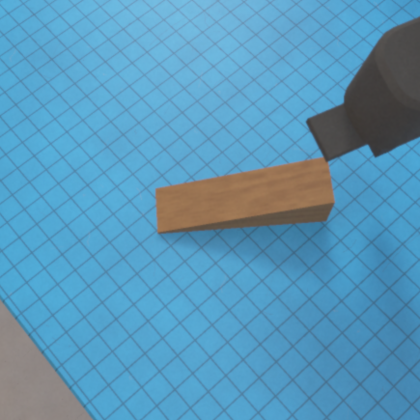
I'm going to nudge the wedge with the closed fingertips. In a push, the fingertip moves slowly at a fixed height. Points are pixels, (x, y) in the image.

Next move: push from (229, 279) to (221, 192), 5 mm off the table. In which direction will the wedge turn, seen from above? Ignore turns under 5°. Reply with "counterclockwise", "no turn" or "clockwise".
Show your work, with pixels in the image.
In the image, it goes mostly up.
The center of mass is at (264, 197).
The push's line passes left of the center of mass.
Pushing up, left of the center of mass, turns it clockwise.
Answer: clockwise
